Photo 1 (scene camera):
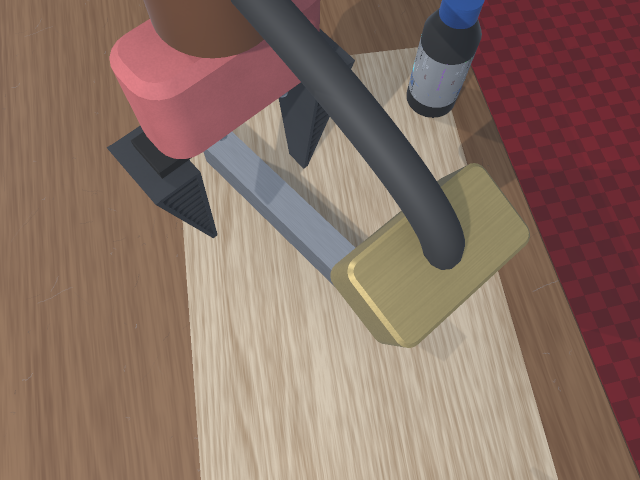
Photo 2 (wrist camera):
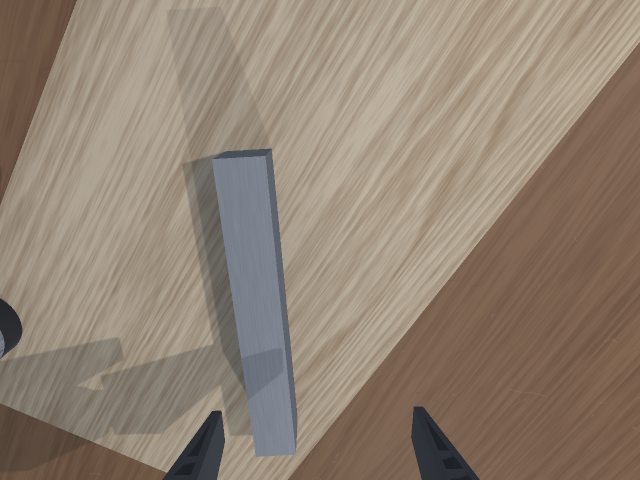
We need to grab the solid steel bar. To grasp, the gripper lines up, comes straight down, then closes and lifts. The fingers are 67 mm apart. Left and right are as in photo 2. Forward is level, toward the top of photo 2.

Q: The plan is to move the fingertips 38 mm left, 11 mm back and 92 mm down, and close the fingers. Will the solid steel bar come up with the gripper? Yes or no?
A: Yes
